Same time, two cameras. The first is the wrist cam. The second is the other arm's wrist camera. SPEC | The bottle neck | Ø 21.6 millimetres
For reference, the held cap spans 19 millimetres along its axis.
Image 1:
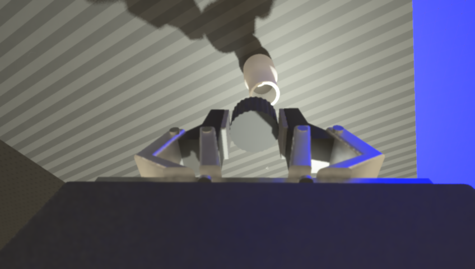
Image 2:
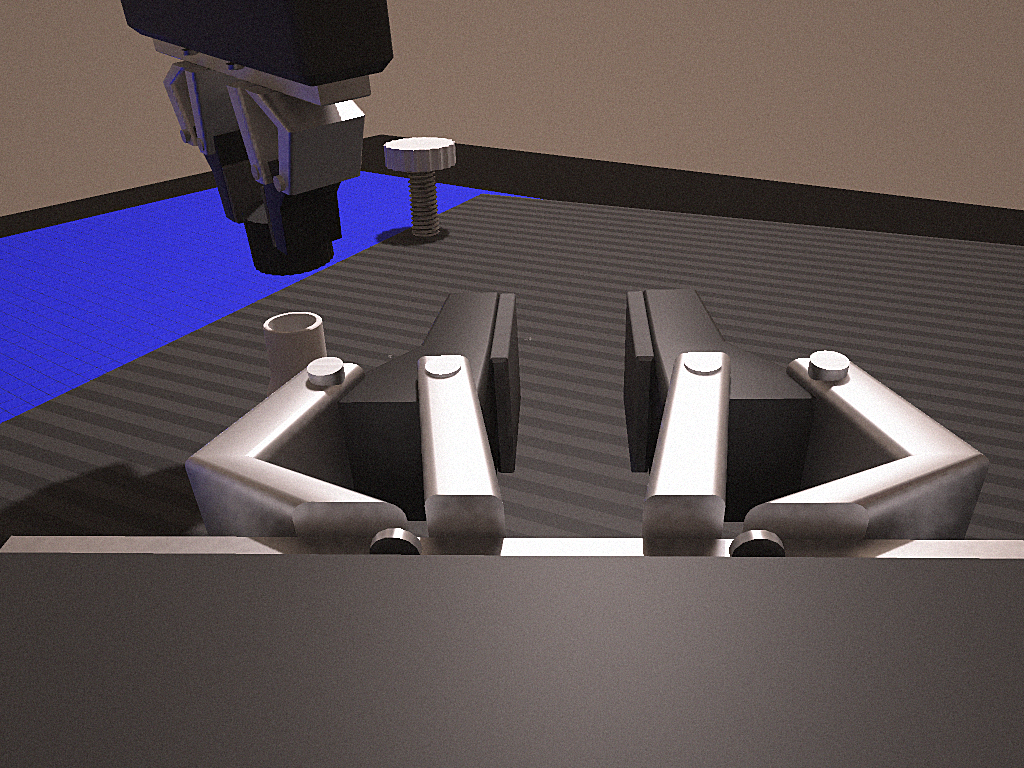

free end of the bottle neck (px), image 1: (264, 95)
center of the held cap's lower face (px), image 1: (253, 116)
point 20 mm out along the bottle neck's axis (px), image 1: (267, 110)
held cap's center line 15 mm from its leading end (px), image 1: (254, 129)
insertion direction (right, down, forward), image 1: [-0.01, -0.61, 0.79]
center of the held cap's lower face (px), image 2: (294, 258)
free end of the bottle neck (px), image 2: (292, 322)
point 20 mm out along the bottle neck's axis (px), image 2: (284, 270)
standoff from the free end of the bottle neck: 26.7 mm
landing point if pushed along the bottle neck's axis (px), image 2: (304, 329)
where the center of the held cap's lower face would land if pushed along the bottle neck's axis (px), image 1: (251, 96)
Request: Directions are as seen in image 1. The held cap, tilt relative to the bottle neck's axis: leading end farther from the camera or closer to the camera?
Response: farther
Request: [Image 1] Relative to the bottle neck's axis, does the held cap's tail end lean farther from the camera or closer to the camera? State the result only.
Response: closer
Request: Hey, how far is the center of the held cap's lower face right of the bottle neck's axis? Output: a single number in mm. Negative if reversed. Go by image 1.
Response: -9.3
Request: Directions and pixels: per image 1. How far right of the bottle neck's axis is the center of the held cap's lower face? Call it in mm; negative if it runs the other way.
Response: -9.3
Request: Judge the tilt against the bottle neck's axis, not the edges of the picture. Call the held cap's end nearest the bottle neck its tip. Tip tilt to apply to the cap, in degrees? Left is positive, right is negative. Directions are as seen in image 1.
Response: +3°
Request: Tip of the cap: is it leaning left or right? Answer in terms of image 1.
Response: Right.
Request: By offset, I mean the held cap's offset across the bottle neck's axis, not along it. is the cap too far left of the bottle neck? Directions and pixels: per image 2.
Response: no
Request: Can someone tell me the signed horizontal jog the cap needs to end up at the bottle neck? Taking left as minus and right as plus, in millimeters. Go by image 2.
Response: -4.0 mm
